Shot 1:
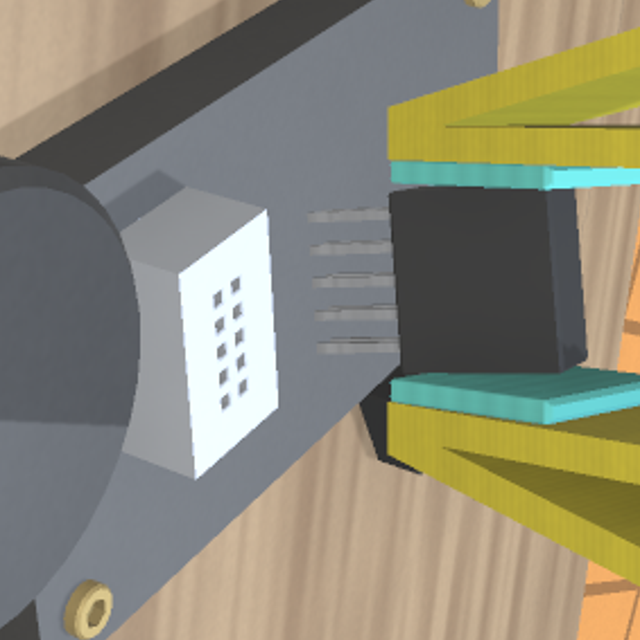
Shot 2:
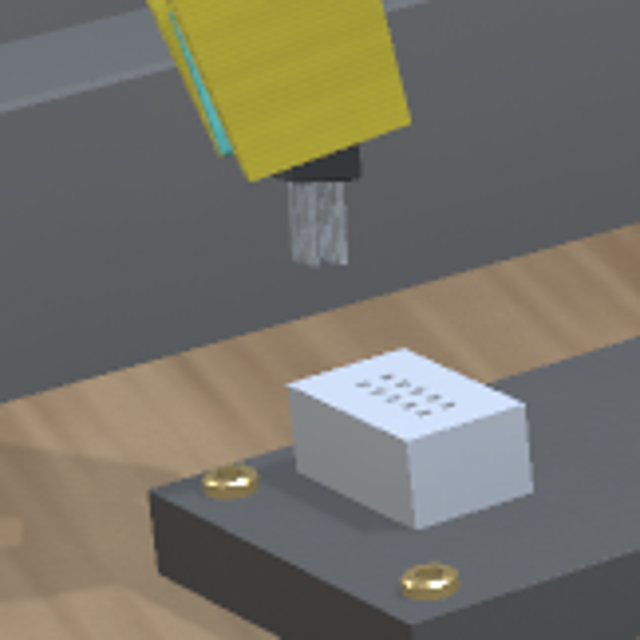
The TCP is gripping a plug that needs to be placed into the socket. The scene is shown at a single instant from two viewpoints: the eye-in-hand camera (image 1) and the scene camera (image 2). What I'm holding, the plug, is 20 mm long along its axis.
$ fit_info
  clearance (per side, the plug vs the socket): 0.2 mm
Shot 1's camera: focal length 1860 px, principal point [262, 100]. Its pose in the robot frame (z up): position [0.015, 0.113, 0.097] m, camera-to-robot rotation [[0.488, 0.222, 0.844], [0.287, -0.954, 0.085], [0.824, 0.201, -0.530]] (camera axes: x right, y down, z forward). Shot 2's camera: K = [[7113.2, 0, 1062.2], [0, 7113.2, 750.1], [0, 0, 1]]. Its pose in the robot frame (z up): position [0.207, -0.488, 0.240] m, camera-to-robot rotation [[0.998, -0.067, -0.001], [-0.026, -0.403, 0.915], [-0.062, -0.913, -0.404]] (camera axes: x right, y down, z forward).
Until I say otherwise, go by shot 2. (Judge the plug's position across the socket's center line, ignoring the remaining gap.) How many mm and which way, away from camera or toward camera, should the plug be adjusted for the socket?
7.9 mm toward the camera.
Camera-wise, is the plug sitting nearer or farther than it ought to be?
farther
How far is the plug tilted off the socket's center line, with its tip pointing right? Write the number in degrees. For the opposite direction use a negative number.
-3
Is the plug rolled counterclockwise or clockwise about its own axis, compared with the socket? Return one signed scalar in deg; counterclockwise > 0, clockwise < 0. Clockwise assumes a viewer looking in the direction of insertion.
-21
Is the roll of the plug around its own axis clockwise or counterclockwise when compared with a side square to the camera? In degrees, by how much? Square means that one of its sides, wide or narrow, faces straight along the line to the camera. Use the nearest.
9 degrees counterclockwise
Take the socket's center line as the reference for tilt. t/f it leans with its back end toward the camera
false
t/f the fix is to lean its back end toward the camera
true
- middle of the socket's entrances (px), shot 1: [231, 344]
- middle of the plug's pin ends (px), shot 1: [321, 280]
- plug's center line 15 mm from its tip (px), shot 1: [502, 276]
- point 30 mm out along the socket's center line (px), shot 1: [556, 451]
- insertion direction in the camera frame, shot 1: [-0.82, -0.20, 0.53]
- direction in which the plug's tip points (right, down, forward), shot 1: [-0.88, 0.07, 0.46]
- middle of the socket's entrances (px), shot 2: [405, 394]
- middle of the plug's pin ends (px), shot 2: [319, 262]
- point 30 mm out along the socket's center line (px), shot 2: [371, 73]
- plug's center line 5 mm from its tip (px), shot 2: [316, 206]
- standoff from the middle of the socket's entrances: 10.4 mm
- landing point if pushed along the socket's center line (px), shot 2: [331, 370]
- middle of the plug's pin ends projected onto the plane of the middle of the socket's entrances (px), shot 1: [213, 248]
